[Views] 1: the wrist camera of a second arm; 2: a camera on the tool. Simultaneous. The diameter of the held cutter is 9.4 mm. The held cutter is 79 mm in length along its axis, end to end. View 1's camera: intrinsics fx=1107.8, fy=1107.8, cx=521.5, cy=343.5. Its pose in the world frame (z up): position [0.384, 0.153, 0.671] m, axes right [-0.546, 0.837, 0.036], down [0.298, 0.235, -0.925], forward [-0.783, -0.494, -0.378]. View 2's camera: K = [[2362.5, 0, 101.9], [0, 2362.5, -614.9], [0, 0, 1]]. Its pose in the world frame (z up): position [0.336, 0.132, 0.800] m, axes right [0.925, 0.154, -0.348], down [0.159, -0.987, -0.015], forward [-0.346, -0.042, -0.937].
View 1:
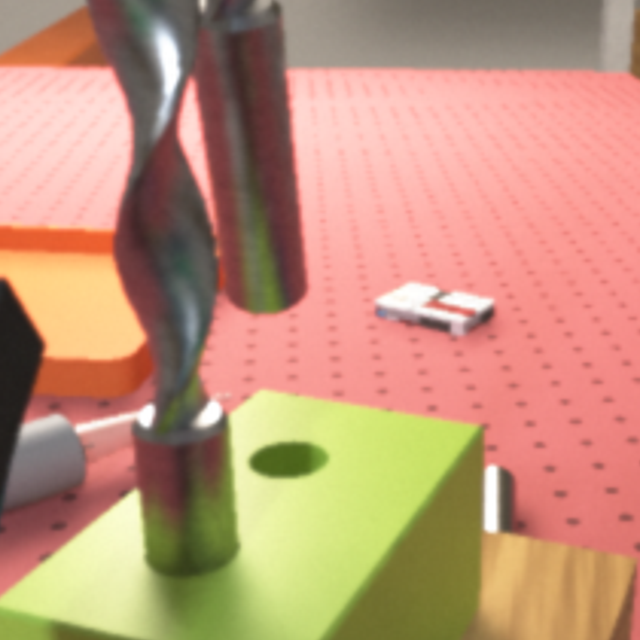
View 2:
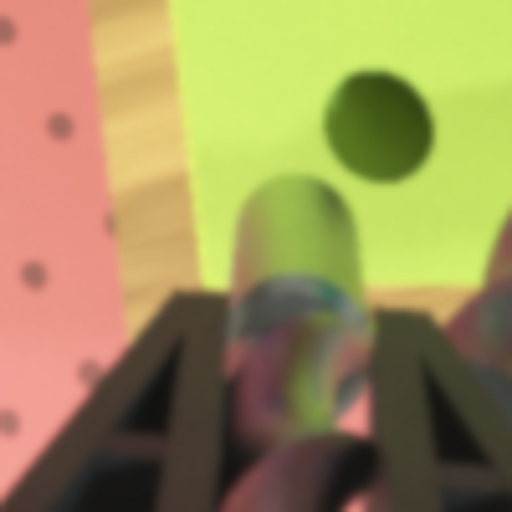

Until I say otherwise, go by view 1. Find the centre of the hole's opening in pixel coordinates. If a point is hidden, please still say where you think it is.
[288, 459]
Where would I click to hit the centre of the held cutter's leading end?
[268, 296]
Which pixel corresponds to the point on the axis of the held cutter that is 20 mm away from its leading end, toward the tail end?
[249, 143]
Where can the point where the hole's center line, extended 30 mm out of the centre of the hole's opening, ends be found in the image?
[276, 219]
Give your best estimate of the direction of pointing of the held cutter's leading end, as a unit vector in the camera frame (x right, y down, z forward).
[-0.04, 0.77, 0.64]
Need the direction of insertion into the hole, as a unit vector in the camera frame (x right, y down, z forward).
[-0.04, 0.93, 0.38]
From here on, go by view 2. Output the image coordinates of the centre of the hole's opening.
[378, 126]
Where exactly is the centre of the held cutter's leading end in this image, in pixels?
[296, 234]
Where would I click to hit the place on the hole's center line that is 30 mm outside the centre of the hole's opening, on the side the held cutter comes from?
[278, 243]
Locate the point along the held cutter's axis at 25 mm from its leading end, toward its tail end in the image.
[296, 315]
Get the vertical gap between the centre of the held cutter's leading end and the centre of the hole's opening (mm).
20
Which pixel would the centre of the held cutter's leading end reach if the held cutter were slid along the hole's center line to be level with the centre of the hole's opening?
[361, 157]
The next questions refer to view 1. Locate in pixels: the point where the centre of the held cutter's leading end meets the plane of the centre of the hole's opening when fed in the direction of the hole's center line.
[276, 449]
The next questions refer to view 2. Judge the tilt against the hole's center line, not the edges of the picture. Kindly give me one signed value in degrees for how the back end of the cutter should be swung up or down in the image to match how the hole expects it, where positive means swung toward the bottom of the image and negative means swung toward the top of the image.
+7°
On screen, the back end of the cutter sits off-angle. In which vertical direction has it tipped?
Up
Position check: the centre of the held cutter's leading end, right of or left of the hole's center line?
Left
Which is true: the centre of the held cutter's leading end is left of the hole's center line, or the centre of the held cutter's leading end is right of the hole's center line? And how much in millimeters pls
1 mm left
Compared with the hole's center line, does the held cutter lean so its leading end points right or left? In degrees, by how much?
16° left
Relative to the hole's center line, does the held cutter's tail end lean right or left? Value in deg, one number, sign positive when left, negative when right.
-16
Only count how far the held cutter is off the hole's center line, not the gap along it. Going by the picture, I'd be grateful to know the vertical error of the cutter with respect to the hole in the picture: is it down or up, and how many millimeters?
Down, 3 mm
